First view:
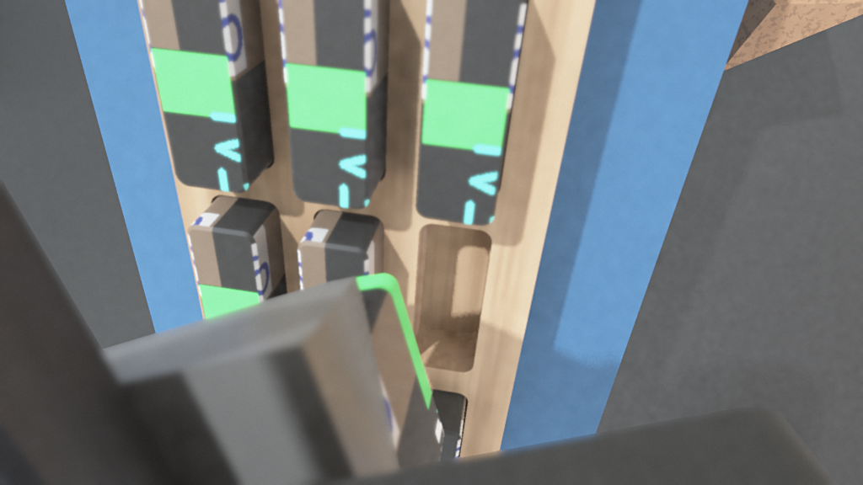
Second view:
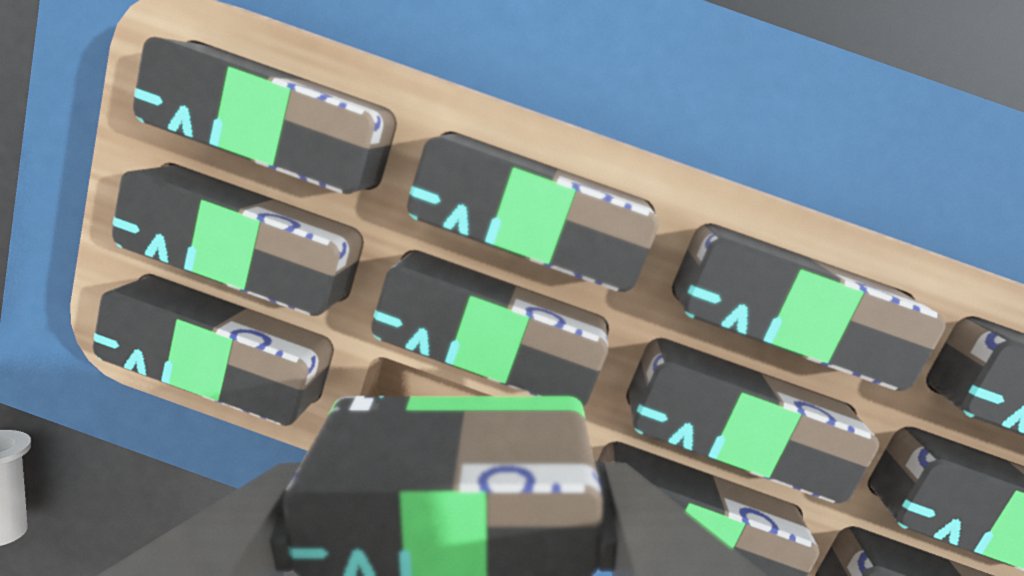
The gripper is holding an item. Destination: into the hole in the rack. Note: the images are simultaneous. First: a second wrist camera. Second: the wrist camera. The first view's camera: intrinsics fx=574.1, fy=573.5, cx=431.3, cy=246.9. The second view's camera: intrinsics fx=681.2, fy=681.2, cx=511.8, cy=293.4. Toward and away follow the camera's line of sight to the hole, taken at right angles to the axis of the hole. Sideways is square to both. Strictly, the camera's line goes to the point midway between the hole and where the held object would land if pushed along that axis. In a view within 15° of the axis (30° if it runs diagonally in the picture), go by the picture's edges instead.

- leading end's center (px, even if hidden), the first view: (387, 364)
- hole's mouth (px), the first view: (448, 304)
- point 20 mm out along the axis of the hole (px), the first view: (433, 378)
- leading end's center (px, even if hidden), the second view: (458, 434)
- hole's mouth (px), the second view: (460, 422)
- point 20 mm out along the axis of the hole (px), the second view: (436, 481)
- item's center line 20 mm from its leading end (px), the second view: (446, 518)
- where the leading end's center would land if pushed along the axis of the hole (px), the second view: (478, 383)
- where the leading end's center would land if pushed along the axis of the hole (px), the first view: (408, 295)
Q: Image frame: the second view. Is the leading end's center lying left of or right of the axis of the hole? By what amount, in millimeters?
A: right, 0.5 mm
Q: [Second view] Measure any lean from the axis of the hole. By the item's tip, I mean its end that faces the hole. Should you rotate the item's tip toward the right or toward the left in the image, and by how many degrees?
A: Toward the right, 6.3°
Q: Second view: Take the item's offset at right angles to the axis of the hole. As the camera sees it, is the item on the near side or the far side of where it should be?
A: the near side
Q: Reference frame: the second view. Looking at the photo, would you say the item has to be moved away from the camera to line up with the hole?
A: Yes
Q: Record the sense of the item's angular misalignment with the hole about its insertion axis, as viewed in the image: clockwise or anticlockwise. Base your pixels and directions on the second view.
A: anticlockwise
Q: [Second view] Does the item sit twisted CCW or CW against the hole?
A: It sits twisted 18.6° CCW.
